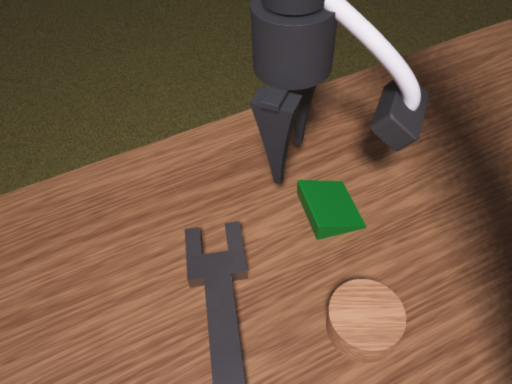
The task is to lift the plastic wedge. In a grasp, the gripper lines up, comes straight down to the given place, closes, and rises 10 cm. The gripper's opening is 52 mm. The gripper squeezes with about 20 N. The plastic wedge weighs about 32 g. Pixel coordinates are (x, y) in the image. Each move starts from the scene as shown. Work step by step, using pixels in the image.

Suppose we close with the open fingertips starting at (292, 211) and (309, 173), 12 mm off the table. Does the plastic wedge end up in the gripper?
Way in: clear.
The fingers overlap it by 9 mm from their tips.
They meet a corner or a slope.
That's too steep for friction to hold.
Answer: No.

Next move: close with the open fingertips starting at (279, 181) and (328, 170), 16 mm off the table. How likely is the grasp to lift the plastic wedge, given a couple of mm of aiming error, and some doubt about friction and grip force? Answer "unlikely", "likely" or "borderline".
Way in: clear.
Between the pads: nothing. They close 4 mm to the side of it.
Answer: unlikely
